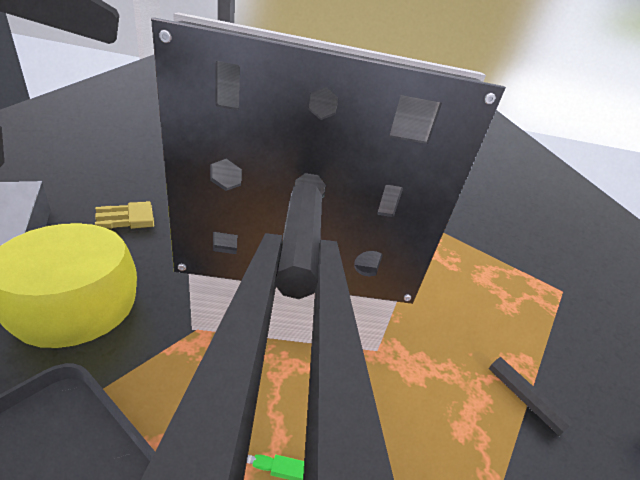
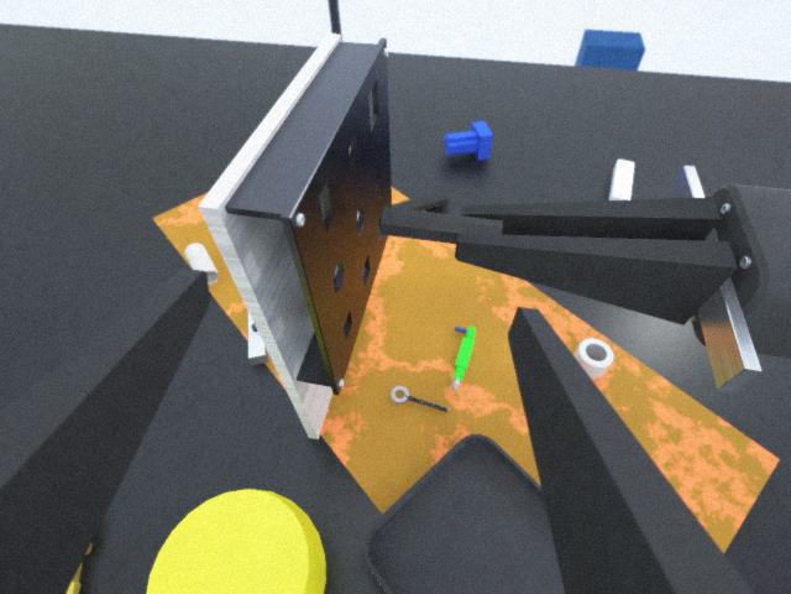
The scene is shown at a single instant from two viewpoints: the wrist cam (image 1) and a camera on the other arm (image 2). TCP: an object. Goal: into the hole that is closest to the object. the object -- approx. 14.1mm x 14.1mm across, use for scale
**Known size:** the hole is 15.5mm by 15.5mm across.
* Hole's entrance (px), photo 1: (309, 188)
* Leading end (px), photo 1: (306, 196)
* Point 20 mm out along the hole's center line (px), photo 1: (307, 207)
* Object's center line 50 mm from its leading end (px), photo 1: (298, 260)
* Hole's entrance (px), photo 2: (360, 219)
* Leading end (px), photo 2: (383, 220)
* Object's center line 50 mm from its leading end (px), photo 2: (476, 232)
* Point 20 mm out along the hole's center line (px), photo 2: (396, 223)
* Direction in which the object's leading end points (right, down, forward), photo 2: [-0.98, -0.15, 0.14]
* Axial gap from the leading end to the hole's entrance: 13.1 mm
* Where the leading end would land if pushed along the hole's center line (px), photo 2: (359, 217)
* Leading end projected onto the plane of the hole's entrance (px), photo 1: (307, 184)

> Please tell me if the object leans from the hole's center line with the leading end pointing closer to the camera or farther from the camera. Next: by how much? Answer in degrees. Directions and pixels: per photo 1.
0°

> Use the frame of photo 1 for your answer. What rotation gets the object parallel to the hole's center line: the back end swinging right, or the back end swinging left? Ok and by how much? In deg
0°

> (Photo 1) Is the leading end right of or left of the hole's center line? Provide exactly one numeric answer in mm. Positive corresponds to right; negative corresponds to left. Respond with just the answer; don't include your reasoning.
-1.3

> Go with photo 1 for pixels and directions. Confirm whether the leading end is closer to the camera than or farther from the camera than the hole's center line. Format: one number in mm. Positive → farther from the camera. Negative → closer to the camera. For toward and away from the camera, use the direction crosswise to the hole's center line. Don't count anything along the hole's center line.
-2.2

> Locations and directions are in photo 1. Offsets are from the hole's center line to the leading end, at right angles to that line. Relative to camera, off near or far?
Near
